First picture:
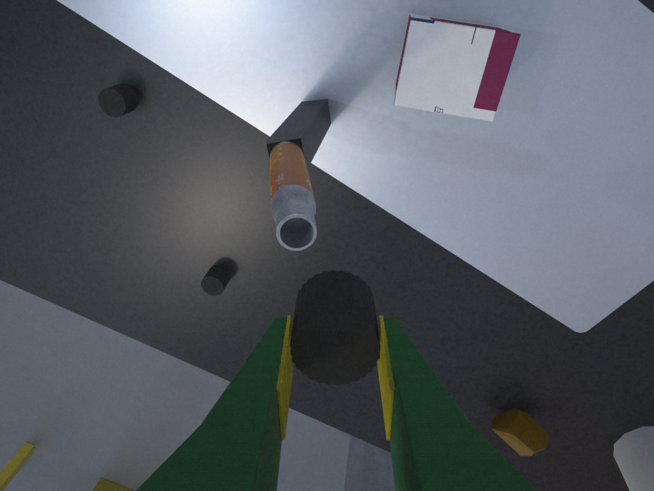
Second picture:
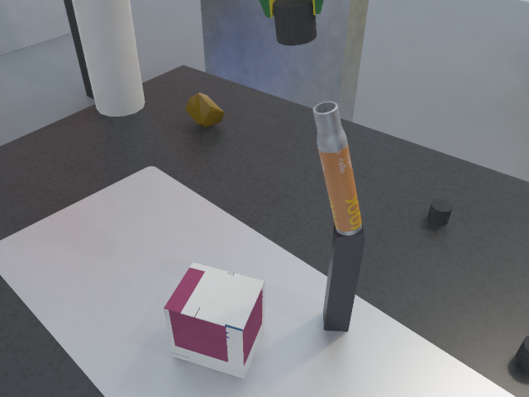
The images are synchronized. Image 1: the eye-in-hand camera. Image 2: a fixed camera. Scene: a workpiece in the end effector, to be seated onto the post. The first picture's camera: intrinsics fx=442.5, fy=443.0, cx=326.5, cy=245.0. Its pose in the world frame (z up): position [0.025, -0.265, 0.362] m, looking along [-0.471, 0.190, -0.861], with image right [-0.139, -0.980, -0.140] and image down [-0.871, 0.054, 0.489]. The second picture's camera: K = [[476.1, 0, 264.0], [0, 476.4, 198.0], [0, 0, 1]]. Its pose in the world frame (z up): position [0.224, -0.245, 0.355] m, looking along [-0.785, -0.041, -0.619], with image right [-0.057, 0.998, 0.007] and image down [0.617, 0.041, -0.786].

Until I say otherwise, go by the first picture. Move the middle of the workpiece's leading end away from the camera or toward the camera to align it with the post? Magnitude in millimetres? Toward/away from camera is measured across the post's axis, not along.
3 mm toward
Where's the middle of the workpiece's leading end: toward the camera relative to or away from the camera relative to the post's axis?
Away
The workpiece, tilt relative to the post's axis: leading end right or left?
Right
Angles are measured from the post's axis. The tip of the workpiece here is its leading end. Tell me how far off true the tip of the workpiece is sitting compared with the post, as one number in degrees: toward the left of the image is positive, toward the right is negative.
-8°
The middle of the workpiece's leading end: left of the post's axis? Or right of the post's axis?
Right
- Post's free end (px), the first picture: (296, 233)
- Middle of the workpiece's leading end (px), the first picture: (335, 303)
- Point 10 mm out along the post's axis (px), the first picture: (298, 245)
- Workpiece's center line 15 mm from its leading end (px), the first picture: (335, 336)
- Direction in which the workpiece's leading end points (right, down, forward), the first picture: [0.01, -0.46, 0.89]
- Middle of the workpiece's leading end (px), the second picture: (296, 37)
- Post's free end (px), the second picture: (325, 107)
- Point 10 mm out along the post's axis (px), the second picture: (322, 93)
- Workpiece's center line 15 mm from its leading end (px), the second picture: (294, 11)
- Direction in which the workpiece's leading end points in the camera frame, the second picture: [0.12, 0.77, 0.62]
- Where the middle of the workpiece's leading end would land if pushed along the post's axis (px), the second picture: (312, 108)
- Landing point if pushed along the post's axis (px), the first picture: (319, 235)
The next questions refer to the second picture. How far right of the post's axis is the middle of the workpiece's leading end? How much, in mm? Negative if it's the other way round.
-8
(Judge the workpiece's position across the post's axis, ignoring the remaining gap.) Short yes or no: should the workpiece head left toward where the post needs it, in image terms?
No
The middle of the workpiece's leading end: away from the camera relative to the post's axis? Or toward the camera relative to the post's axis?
Away
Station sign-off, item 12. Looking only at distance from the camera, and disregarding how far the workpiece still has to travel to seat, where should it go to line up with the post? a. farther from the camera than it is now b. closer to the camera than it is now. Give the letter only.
b
